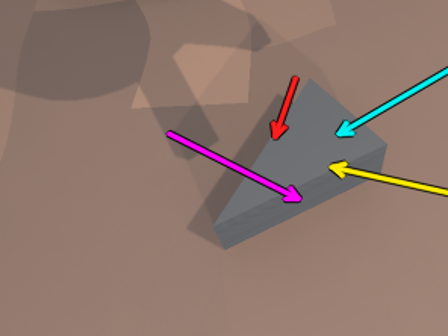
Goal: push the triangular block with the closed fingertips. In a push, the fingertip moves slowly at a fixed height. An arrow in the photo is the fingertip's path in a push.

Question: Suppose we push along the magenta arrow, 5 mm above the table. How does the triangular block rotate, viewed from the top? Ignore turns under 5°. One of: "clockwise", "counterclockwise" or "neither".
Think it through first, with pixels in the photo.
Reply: The push goes from [169, 133] to [298, 198].
In the photo, it goes mostly right.
The center of mass is at [306, 161]. Projected to the push's height, it's at [307, 169].
The push's line passes below the center of mass.
Pushing right, below the center of mass, turns it counterclockwise.
Answer: counterclockwise
